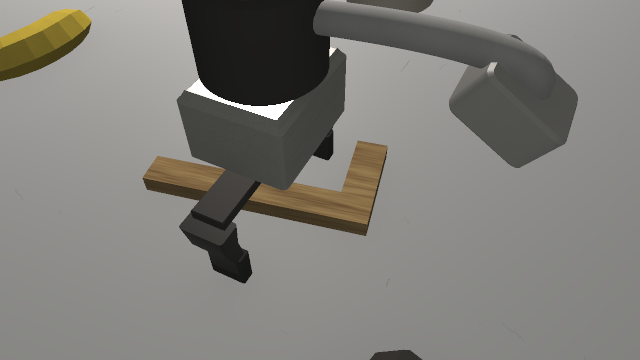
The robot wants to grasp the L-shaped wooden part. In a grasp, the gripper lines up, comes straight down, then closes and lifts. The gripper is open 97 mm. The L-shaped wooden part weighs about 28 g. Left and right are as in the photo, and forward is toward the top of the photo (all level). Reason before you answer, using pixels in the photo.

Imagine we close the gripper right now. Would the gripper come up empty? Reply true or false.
Open fingertips: (236, 265) and (314, 156)
Their height above the table: 4 mm
Way in: clear.
The fingers overlap it by 8 mm from their tips.
Width at the pads: 23 mm
Once gripped, the pads press on it head-on.
Weight: about 28 g
Center of mass: (284, 188), 8 mm horizontally from the middle of where it's gripped
The pads can hold that.
Answer: false
